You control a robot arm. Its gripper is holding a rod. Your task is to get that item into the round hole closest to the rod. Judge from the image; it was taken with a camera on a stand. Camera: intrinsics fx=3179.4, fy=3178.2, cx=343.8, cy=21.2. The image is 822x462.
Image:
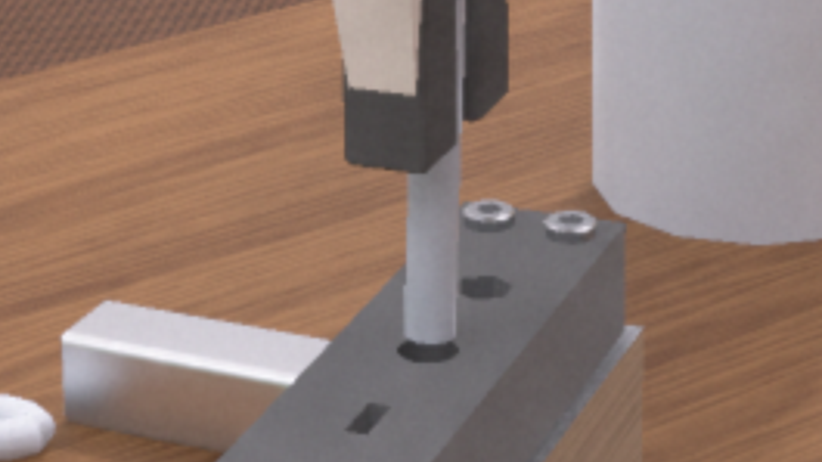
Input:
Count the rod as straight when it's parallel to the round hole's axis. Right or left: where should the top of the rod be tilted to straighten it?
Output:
left
